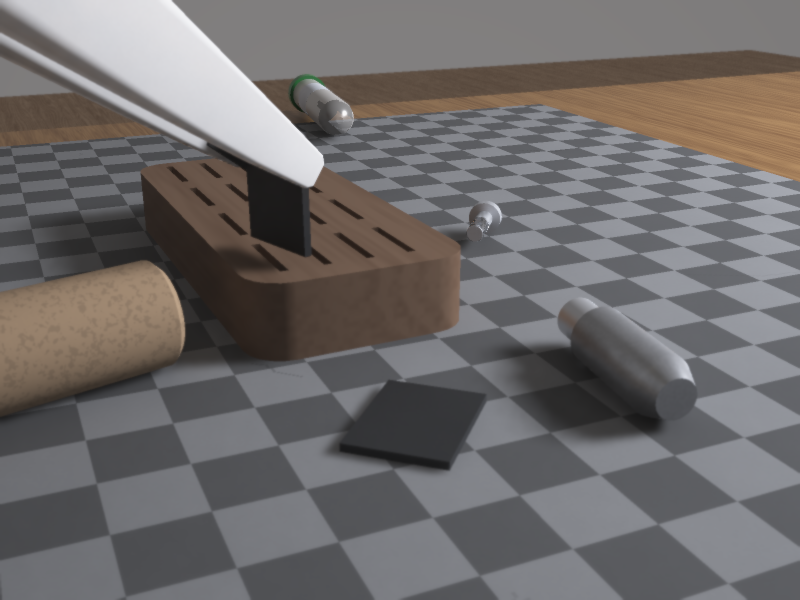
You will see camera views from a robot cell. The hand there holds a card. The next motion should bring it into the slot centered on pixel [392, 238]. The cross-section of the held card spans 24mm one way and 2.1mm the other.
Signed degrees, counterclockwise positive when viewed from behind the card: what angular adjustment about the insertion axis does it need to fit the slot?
-17
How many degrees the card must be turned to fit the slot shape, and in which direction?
17° clockwise
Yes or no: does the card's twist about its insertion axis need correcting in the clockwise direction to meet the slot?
Yes
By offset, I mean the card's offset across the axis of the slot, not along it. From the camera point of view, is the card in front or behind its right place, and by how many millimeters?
In front, 14.1 mm
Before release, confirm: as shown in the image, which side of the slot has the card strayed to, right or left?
Left
